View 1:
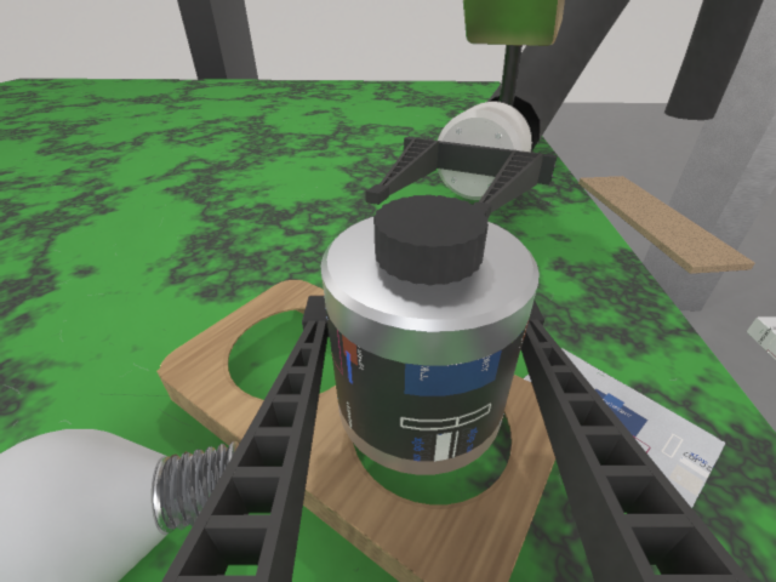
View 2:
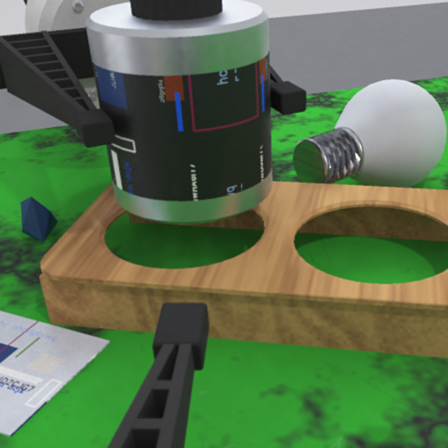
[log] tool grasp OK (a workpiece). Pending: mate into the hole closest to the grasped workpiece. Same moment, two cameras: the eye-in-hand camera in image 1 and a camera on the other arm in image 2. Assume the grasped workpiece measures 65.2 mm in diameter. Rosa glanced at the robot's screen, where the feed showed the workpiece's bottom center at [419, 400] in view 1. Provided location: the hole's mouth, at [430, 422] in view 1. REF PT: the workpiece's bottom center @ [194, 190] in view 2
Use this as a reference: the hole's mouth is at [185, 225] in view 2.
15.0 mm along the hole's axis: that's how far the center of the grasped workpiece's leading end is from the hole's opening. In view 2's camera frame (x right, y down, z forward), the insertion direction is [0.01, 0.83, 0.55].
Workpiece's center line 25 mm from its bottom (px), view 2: [189, 132]
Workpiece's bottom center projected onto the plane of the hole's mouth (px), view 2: [197, 222]
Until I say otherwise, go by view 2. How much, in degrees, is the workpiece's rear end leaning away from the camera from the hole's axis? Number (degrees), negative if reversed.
0
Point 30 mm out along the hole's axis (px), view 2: [178, 159]
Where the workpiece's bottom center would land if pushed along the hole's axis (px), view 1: [417, 422]
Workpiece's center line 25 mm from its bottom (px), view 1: [421, 357]
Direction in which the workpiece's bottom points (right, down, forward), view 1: [0.01, 0.80, 0.60]
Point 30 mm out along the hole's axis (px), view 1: [435, 375]
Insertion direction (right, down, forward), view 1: [0.01, 0.80, 0.60]
